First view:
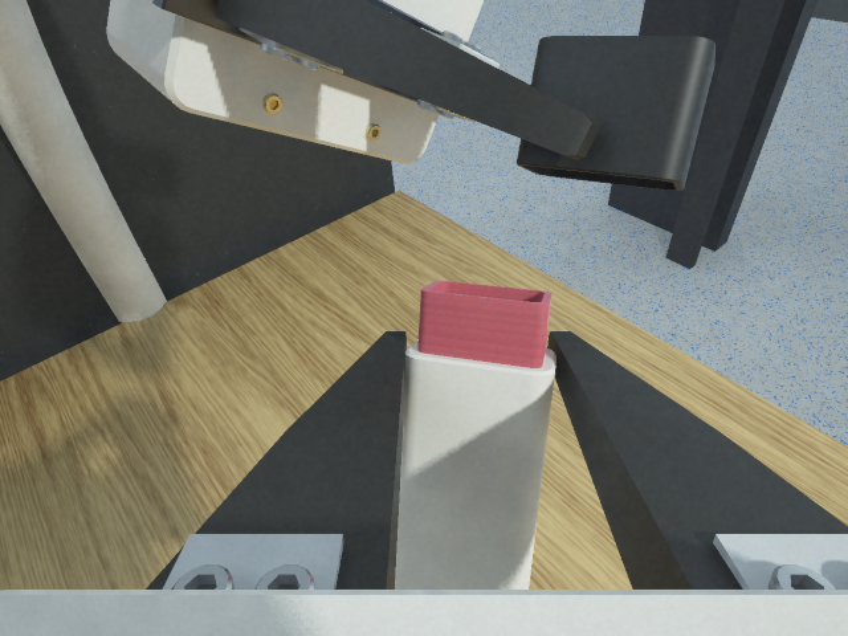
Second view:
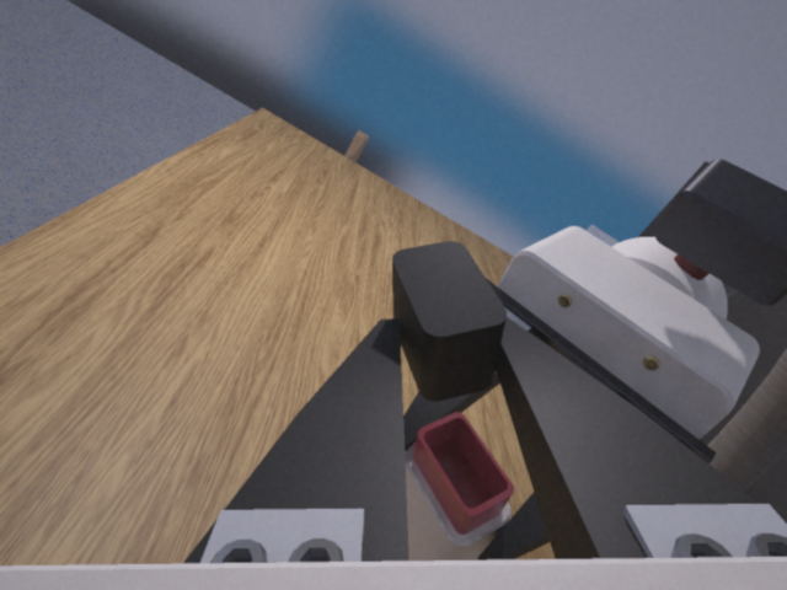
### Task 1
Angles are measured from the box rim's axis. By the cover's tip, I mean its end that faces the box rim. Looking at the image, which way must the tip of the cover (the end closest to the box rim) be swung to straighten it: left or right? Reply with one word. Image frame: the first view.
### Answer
right

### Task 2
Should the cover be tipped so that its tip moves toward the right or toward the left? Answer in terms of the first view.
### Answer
Its tip should move toward the right.

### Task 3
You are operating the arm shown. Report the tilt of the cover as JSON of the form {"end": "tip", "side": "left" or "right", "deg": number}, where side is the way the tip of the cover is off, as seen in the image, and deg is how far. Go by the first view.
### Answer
{"end": "tip", "side": "left", "deg": 5}

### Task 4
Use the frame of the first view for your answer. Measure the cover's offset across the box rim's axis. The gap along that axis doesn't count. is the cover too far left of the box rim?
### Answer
no

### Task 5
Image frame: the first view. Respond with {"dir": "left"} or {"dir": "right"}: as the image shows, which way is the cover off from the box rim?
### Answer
{"dir": "right"}

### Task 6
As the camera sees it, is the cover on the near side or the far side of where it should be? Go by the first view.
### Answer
the near side

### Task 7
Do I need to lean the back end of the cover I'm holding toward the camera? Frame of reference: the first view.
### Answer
Yes.

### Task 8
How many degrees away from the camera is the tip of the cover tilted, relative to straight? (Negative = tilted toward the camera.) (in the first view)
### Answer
-3°
